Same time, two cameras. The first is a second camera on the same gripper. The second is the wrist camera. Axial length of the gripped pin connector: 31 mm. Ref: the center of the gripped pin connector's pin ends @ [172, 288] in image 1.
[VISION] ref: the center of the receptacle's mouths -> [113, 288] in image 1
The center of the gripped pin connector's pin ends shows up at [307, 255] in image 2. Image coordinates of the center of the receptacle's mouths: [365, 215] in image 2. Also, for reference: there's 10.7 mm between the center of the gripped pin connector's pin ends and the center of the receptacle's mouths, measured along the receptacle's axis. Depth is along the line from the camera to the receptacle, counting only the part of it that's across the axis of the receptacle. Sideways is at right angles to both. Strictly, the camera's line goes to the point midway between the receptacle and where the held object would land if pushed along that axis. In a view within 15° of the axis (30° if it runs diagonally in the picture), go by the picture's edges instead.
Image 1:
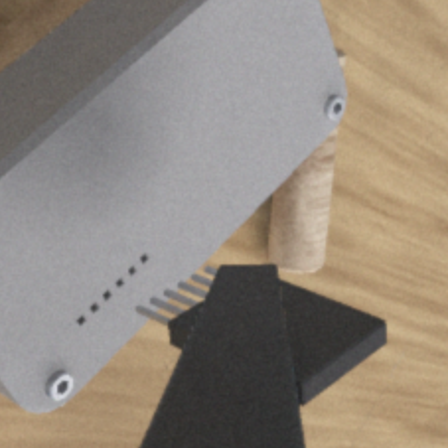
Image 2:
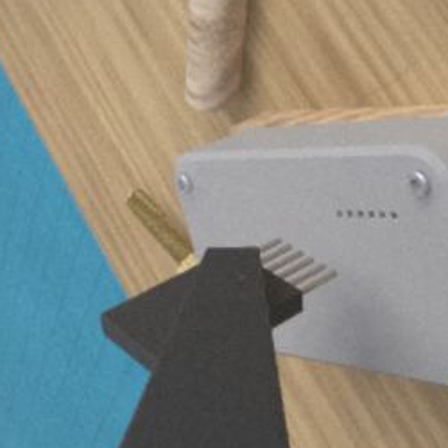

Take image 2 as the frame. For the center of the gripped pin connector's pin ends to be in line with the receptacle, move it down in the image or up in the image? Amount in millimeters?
1.5 mm up
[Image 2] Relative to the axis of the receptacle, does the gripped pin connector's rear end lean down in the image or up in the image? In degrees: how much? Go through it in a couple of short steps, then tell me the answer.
Tip at [307, 255]
30 mm back along its center line: [140, 346]
If it were straight, that would be at [142, 339]
The difference has a component of 5.6 px down in the image
At about 7.45 px/mm, that's 5.6 / 7.45 = 0.8 mm
Its rear end leans asin(0.8 / 30) = 2° that way, so its tip points up in the image
So: 2° down
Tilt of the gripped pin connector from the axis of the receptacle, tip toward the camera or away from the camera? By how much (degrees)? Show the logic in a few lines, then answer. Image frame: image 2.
If it were straight, the gripped pin connector would be seen about 55° from end-on
It's seen about 58° from end-on
Its rear end leans 58 - 55 = 3° away from the camera, so its tip points toward the camera
So: 3° toward
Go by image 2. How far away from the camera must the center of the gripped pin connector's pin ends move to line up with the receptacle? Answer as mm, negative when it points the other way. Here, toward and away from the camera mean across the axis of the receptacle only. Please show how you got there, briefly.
Image 2: tip at [307, 255], receptacle at [365, 215]
Image 1: tip at [172, 288], receptacle at [113, 288]
Let g be the gap along the axis, d the offset away from image 2's camera, and s the offset downward in image 2
s ≈ 1.5 mm
In image 2 it looks 10.7 mm out along the axis: 0.79 g + 0.62 d = 10.7
In image 1 it looks -3.8 mm across the axis (down is positive): -1.0 d - 0.06 s = -3.8
Solving: g = 10.6 mm, d = 3.7 mm
So: -3.7
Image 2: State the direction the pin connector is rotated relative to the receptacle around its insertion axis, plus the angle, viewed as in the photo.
clockwise, 21°
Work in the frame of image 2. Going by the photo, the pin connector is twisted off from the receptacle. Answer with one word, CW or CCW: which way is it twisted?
CW
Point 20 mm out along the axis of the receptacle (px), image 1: [211, 340]
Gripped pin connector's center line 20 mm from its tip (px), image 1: [280, 333]
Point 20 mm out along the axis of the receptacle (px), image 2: [267, 264]
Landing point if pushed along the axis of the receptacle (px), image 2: [357, 230]
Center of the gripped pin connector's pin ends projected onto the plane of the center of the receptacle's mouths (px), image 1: [121, 262]
